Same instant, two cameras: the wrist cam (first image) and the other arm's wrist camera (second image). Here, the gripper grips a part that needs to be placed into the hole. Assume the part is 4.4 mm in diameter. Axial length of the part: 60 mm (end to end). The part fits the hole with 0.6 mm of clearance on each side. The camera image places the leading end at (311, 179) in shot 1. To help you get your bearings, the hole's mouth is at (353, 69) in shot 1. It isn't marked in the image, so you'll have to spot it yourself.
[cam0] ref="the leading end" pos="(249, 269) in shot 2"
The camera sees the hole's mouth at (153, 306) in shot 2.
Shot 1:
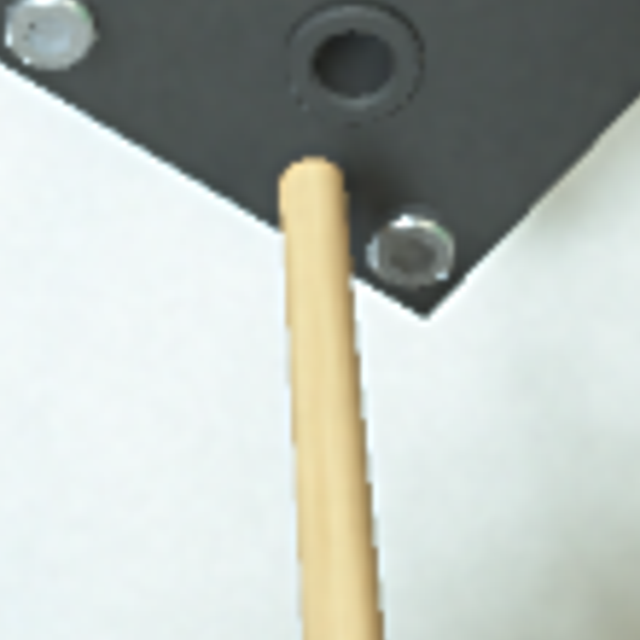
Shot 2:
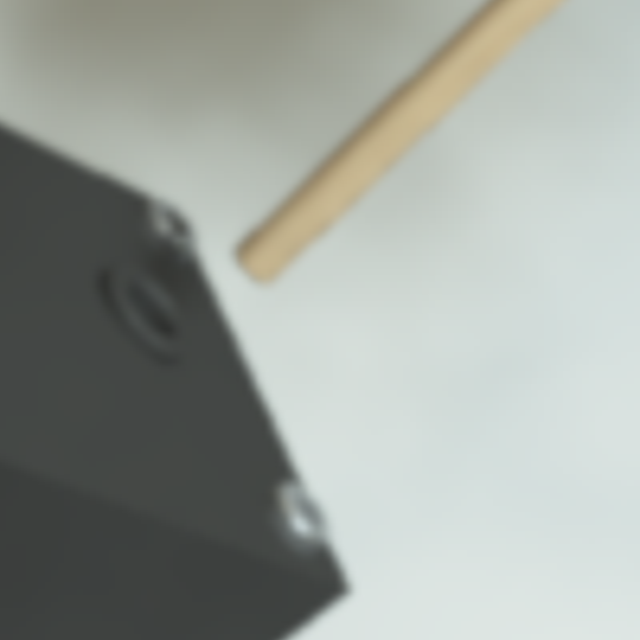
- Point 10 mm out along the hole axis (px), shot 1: (351, 163)
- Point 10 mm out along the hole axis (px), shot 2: (239, 235)
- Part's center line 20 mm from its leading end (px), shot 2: (414, 108)
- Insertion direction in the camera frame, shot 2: [-0.72, 0.62, 0.31]
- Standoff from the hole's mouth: 7.6 mm
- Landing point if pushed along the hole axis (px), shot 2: (184, 322)
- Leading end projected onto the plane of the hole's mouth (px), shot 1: (314, 108)
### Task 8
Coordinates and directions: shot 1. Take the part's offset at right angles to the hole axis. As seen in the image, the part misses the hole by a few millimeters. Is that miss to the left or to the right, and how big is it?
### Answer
To the left, 2.7 mm
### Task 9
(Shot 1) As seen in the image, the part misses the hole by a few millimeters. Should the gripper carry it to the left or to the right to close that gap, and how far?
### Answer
To the right, 2.7 mm
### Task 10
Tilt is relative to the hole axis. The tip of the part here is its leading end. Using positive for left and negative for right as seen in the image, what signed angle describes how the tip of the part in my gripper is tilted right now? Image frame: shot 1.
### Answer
5°
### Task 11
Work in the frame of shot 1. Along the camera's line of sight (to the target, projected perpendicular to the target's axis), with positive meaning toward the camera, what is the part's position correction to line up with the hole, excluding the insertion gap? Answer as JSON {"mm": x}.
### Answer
{"mm": 3.4}
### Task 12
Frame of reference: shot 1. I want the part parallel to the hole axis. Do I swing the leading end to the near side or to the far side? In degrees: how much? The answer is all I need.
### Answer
4° to the far side
